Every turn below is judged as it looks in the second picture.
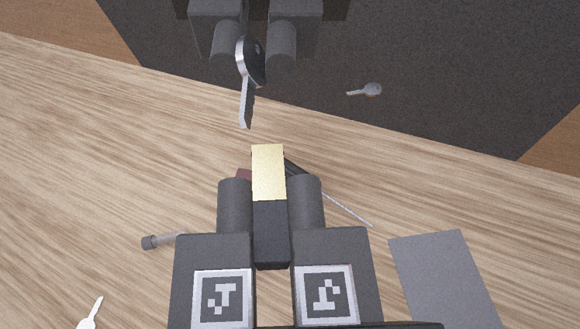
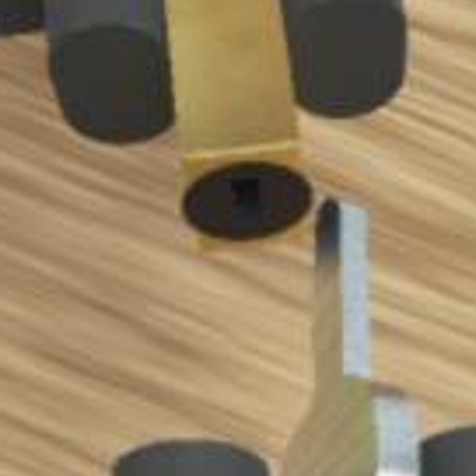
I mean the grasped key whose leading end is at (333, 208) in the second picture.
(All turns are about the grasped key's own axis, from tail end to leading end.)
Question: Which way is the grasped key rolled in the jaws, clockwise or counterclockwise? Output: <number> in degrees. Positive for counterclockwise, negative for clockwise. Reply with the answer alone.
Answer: -27
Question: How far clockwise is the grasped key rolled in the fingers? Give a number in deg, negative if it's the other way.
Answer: 27
